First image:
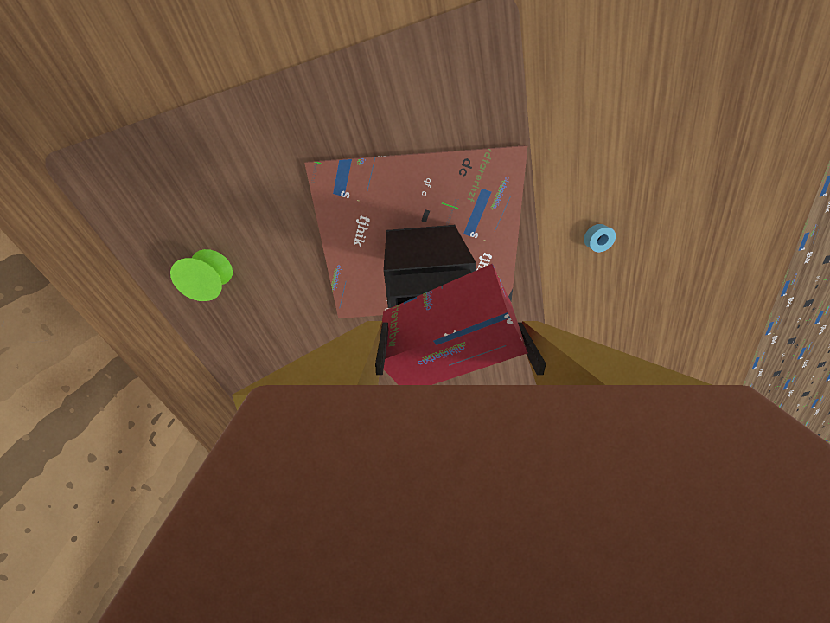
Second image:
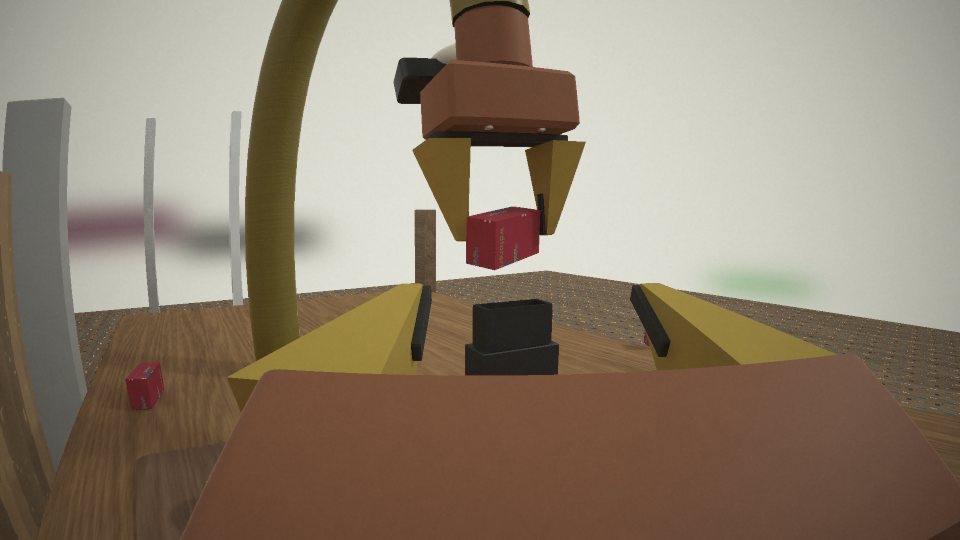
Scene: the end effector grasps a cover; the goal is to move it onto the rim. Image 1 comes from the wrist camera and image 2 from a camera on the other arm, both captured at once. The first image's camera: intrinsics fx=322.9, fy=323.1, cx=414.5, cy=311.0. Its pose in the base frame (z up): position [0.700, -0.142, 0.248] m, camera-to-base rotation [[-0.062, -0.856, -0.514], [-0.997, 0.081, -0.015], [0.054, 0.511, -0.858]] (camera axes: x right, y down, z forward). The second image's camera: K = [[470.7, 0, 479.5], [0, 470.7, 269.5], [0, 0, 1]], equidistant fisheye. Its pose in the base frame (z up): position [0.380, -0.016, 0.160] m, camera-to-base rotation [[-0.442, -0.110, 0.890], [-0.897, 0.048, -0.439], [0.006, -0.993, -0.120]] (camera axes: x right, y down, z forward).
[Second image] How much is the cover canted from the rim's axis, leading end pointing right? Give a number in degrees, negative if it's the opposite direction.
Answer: -0.9
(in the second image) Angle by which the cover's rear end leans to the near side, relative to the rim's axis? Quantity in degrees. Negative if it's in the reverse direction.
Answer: 10.4
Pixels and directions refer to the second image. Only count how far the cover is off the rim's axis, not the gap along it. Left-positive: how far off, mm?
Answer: 6.0 mm
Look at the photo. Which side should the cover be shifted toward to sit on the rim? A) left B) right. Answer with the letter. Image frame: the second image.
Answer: B
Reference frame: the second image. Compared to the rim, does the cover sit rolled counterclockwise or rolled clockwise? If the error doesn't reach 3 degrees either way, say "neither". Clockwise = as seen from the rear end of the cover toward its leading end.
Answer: Counterclockwise
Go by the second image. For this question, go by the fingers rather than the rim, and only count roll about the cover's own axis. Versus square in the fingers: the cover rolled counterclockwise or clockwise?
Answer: Counterclockwise
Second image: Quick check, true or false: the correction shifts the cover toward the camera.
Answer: True
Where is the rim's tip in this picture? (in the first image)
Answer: [435, 308]
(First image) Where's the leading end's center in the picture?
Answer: [446, 306]
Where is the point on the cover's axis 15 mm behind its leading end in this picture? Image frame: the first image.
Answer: [448, 331]
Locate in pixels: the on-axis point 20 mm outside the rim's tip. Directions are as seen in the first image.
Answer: [440, 330]
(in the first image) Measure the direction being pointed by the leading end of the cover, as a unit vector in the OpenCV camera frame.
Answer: [0.01, -0.65, 0.76]
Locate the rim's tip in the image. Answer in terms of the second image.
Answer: [513, 304]
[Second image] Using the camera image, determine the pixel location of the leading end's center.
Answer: [504, 258]
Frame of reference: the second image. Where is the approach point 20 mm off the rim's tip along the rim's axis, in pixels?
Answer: [513, 270]
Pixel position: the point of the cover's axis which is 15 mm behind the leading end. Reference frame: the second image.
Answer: [504, 234]
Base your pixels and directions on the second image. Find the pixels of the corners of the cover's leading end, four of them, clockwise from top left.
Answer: [465, 263], [511, 247], [538, 253], [494, 270]
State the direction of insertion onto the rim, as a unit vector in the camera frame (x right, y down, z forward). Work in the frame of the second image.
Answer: [-0.01, 0.99, 0.12]
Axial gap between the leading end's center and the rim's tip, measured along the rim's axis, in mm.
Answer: 25.7 mm
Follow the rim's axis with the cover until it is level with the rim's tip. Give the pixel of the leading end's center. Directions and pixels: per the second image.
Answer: [503, 299]
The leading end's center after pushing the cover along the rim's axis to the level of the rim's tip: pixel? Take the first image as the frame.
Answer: [438, 279]
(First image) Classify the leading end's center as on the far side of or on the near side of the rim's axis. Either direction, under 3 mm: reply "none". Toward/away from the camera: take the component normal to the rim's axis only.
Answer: Near side
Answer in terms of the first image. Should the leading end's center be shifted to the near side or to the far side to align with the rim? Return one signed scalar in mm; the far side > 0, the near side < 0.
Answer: 15.0
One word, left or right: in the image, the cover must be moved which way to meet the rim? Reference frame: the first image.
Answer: left
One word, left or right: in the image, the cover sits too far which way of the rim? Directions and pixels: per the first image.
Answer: right
